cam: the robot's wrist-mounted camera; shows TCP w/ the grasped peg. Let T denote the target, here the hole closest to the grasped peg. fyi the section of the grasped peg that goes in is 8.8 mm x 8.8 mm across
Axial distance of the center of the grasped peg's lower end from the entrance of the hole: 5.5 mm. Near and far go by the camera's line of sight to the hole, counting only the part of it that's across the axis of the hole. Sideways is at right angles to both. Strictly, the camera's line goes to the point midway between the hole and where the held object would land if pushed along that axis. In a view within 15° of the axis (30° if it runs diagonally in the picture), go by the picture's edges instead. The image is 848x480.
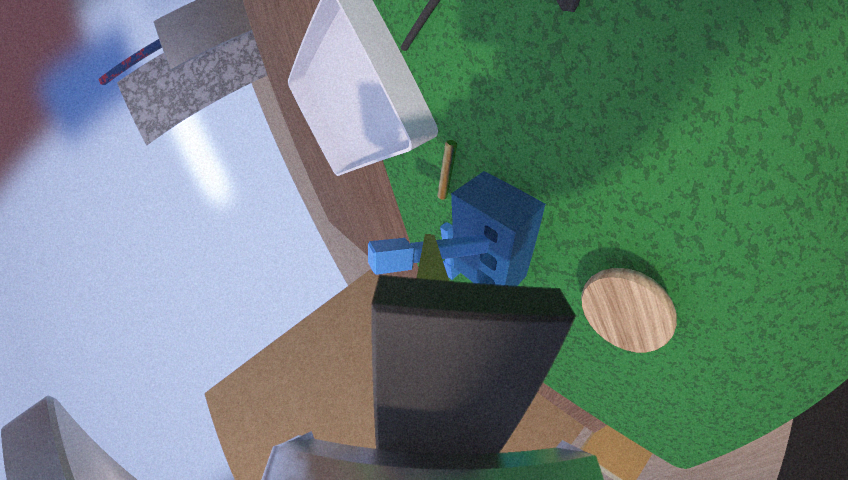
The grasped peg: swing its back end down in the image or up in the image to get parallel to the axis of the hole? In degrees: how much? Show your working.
Leading end at x=484, y=243
50 mm back along its center line: x=404, y=253
If it were straight, that would be at x=421, y=297
The difference has a component of 43.9 px up in the image
At about 1.93 px/mm, that's 43.9 / 1.93 = 22.7 mm
Its back end leans asin(22.7 / 50) = 27° that way, so its leading end points down in the image
=> Down, 27 degrees
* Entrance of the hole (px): x=490, y=234
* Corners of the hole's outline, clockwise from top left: x=484, y=224, x=498, y=232, x=496, y=244, x=483, y=235
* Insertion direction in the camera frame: [0.73, -0.55, 0.40]
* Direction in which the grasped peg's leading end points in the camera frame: [0.91, -0.10, 0.40]
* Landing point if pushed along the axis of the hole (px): x=490, y=238
